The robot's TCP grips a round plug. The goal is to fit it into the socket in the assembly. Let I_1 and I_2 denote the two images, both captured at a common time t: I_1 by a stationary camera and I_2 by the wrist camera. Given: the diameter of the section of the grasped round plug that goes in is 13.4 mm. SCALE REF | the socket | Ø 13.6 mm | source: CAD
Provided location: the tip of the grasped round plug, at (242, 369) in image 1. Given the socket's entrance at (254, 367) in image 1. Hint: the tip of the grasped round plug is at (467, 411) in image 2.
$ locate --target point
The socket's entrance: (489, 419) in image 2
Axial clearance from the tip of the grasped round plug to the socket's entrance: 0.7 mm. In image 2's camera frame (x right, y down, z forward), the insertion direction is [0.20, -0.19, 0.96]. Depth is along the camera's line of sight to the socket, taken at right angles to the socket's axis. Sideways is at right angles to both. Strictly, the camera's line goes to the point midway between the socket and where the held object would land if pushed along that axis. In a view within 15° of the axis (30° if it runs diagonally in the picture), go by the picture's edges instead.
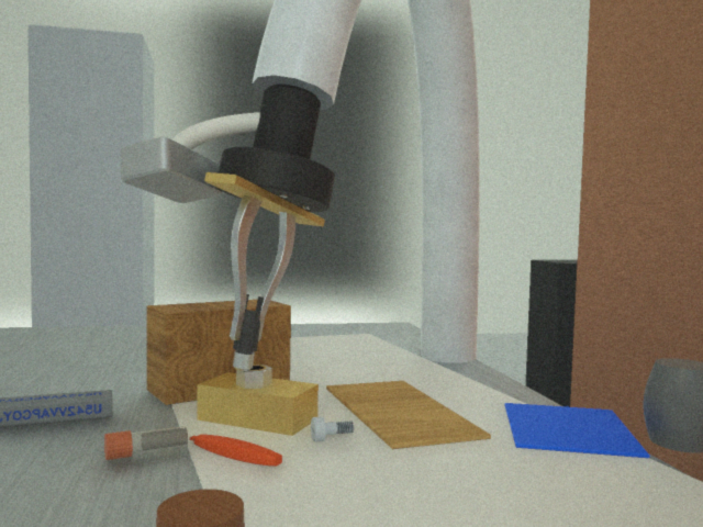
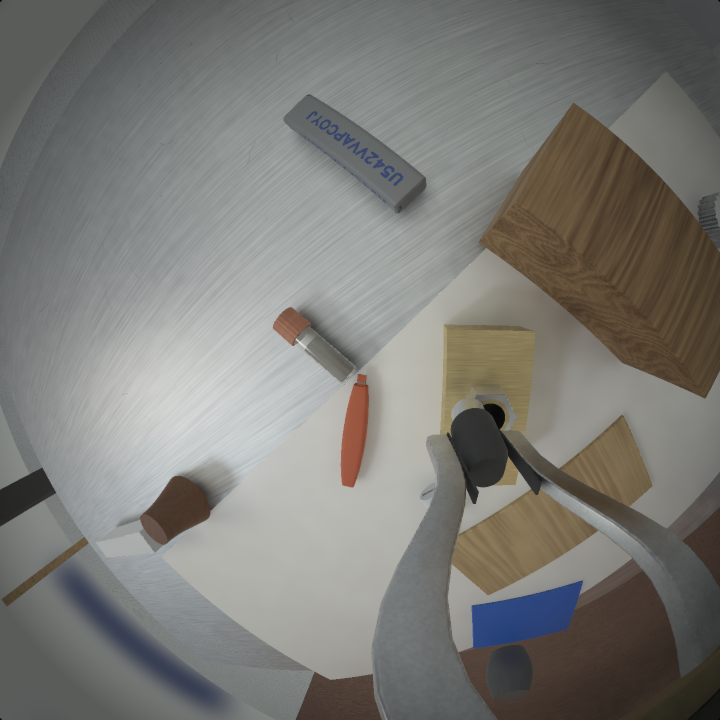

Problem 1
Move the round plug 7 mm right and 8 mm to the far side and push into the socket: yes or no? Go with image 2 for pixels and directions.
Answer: No. Swing the round plug's rear end 7 degrees to the near side, pivoting on its leading end. Then make that move, and slide it straight in.
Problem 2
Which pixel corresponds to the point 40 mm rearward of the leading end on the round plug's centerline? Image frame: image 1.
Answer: (249, 312)
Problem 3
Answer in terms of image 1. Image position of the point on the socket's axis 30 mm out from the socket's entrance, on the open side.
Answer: (254, 325)
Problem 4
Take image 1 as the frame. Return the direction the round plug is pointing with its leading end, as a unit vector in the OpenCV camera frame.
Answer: [-0.14, 0.99, 0.07]
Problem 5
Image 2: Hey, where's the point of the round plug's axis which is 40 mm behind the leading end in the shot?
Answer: (486, 472)
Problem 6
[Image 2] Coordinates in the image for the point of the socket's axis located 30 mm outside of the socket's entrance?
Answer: (505, 453)
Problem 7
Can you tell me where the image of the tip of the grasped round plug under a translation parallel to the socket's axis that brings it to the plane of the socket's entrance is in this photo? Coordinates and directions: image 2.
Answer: (467, 410)
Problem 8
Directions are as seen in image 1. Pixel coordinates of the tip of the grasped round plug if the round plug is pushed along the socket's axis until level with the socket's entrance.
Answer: (242, 370)
